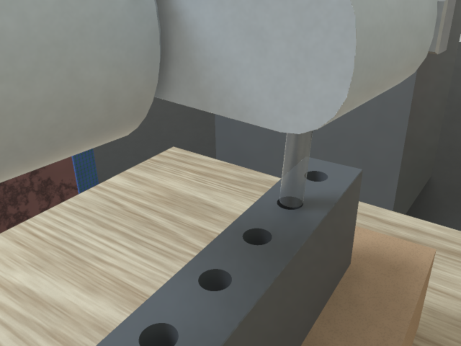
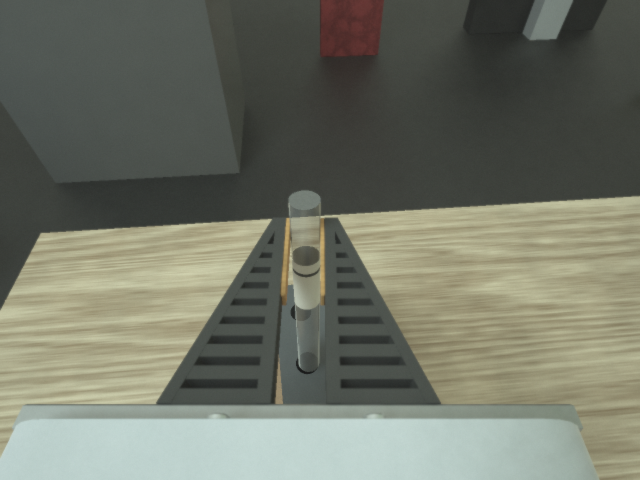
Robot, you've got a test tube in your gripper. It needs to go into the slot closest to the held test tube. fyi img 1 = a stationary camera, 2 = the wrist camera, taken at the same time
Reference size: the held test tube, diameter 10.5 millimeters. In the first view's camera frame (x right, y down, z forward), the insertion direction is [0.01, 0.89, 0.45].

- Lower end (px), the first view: x=291, y=202
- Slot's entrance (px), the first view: x=289, y=202
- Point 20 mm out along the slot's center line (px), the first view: x=292, y=162
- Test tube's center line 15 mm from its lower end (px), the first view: x=294, y=171
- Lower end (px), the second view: x=308, y=363
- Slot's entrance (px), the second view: x=307, y=363
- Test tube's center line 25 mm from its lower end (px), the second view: x=308, y=335
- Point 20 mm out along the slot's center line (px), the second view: x=306, y=345
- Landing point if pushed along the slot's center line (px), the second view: x=308, y=363
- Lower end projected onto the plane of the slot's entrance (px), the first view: x=290, y=203

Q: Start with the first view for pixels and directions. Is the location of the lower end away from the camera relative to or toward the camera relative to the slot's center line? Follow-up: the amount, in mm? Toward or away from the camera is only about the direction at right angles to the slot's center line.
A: Toward, 0.8 mm

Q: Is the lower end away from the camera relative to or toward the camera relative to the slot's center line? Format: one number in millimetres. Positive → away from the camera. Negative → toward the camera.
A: -0.8

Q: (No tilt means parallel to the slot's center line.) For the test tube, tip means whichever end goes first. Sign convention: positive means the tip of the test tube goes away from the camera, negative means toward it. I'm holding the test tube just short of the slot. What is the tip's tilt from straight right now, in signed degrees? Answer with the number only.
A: -5

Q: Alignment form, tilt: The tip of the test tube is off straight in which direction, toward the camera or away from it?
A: The tip is off straight by 5° toward the camera.

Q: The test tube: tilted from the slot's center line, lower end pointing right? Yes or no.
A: No

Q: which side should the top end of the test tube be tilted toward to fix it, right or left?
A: left

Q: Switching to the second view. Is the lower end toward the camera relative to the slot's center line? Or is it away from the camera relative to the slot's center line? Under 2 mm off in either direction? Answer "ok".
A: ok

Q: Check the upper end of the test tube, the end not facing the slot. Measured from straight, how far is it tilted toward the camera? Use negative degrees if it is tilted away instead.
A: -6°

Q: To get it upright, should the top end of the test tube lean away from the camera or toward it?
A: toward
